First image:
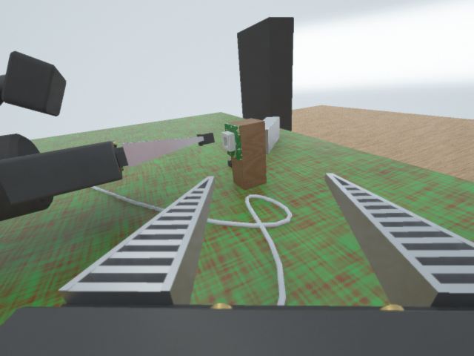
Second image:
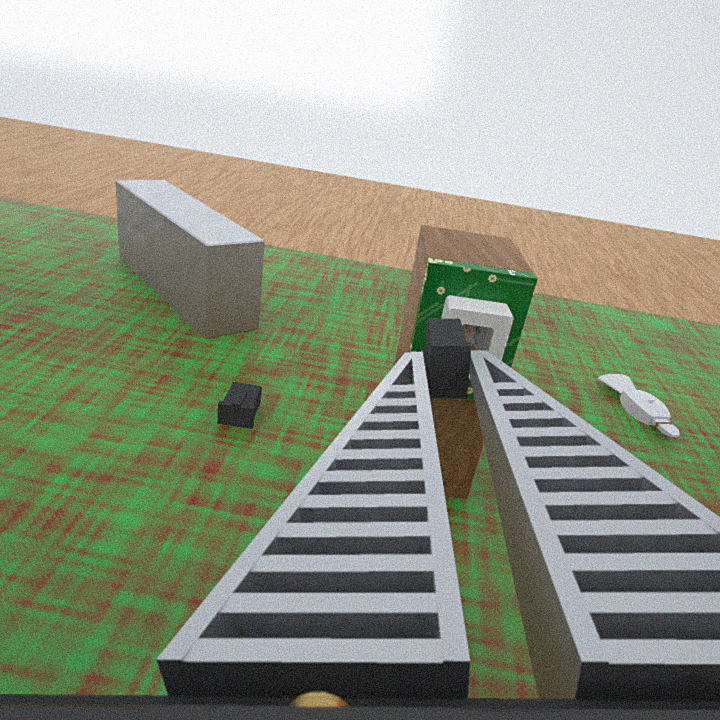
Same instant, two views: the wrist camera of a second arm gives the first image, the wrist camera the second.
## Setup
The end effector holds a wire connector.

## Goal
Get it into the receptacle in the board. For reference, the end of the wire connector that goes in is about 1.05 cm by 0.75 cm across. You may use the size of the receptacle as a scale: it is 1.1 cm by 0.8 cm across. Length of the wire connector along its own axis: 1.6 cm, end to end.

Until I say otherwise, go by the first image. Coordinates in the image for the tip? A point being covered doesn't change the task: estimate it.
(212, 137)
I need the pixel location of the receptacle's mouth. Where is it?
(225, 142)
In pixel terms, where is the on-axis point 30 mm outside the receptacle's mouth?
(199, 148)
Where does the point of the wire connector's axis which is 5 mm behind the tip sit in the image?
(208, 138)
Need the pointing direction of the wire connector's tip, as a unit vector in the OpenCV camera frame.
[0.87, -0.26, 0.42]
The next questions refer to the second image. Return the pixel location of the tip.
(442, 339)
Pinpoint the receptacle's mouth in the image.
(473, 346)
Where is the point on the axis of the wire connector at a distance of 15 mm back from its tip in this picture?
(448, 370)
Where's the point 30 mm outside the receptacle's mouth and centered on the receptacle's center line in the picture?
(493, 412)
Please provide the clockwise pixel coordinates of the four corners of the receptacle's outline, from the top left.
(462, 323), (494, 328), (483, 367), (452, 363)
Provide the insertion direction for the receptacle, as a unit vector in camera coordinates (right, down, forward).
[0.04, -0.46, 0.89]
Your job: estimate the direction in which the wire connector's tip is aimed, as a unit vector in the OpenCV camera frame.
[0.04, -0.46, 0.89]
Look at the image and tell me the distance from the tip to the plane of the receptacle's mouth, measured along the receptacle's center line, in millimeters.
10.1 mm
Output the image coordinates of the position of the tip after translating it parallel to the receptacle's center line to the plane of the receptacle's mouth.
(438, 321)
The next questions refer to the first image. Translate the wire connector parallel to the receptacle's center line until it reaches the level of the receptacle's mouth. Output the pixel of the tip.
(221, 135)
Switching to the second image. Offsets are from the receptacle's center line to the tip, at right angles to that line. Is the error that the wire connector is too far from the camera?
No
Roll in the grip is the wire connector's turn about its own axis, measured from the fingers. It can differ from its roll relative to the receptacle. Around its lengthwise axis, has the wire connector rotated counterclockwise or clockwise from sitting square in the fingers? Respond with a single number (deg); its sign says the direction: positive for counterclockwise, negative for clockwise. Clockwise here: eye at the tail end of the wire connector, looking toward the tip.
-2
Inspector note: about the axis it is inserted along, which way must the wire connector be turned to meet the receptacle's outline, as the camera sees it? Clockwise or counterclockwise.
clockwise
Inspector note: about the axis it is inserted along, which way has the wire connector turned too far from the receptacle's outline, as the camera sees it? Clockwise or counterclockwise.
counterclockwise
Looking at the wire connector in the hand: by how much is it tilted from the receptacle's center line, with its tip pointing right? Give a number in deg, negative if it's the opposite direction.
0
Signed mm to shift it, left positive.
-6.5 mm
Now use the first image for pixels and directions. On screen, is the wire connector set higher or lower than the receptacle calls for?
higher
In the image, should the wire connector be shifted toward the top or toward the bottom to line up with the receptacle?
Toward the bottom
